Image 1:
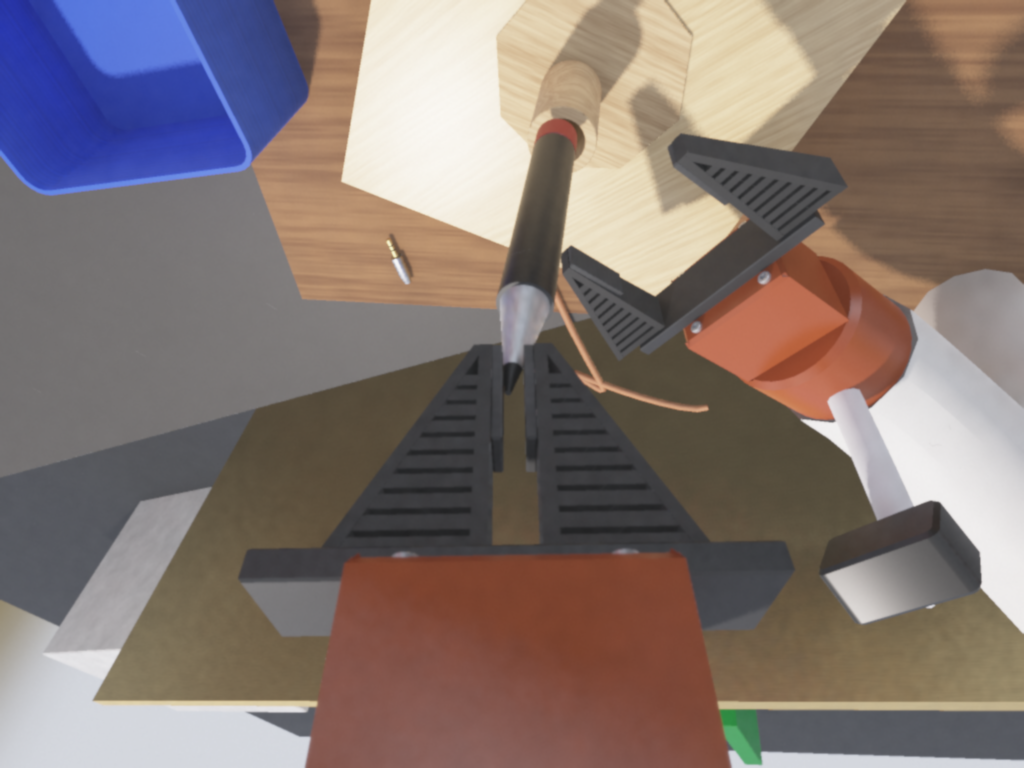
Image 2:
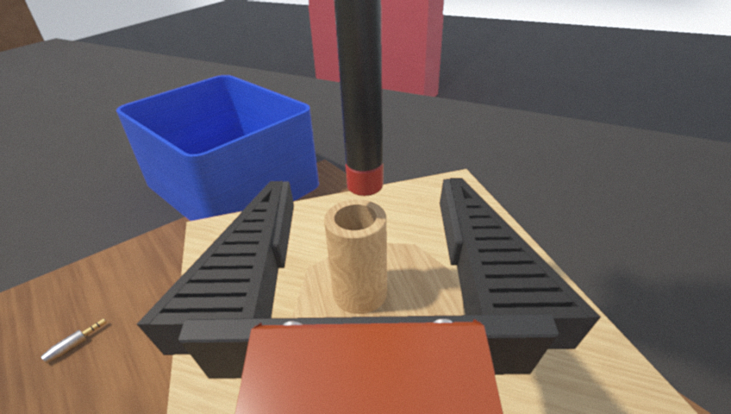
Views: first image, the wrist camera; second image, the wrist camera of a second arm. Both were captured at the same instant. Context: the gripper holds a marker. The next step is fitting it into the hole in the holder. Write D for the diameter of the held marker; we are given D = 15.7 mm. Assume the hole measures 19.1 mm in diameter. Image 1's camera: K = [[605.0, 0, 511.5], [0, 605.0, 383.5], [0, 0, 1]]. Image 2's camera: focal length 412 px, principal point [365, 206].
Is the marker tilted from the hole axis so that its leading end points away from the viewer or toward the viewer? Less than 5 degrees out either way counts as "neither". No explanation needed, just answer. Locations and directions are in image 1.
neither
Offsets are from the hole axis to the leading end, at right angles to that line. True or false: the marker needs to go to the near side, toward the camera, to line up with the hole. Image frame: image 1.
False
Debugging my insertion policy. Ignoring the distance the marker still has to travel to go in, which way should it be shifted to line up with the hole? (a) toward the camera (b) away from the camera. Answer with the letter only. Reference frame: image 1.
b
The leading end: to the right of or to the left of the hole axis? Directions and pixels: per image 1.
Left
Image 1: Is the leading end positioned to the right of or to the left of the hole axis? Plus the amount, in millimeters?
Left, 2 mm
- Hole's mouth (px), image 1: [561, 142]
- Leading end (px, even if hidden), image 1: [556, 138]
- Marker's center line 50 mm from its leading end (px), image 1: [543, 207]
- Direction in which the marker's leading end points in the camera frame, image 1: [0.14, -0.72, 0.68]
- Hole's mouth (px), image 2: [355, 217]
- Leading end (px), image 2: [365, 187]
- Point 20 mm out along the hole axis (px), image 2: [352, 179]
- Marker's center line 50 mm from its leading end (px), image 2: [360, 74]
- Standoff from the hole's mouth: 12 mm
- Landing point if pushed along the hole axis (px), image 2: [366, 209]
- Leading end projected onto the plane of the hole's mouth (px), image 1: [559, 124]
